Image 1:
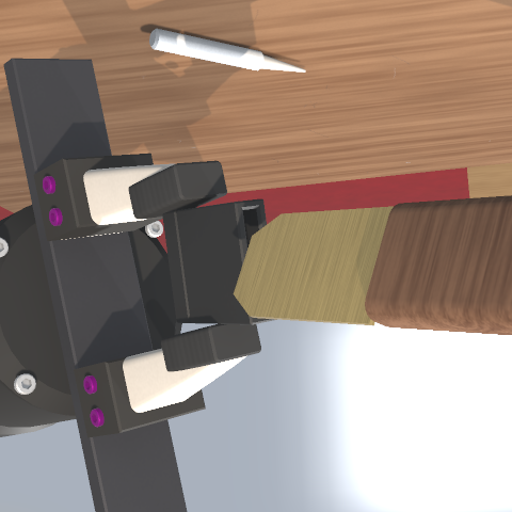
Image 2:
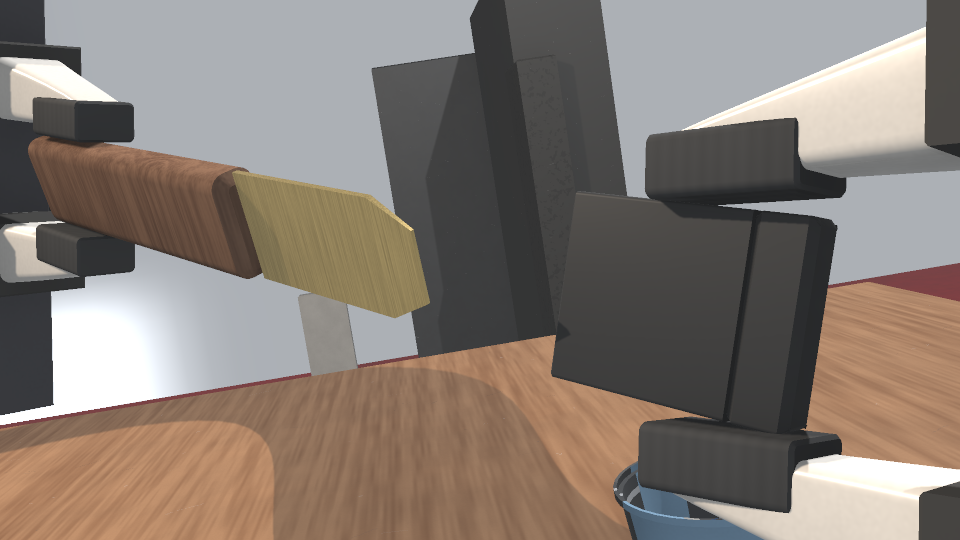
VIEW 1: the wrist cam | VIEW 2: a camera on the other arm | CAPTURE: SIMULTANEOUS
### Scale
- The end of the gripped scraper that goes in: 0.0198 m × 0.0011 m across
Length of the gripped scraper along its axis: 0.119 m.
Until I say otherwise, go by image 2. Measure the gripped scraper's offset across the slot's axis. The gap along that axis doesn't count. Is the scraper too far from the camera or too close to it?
Too close to the camera, by 13.5 mm.

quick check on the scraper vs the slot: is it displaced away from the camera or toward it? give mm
toward the camera, 13.5 mm

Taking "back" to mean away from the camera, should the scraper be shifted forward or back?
back

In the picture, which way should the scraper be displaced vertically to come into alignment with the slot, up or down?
Up

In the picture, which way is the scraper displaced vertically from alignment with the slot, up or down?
Down

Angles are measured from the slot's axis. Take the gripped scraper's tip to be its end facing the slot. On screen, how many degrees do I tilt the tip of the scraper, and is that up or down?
2°, up

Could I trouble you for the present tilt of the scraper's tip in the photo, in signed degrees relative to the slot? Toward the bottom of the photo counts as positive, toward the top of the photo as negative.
+2°
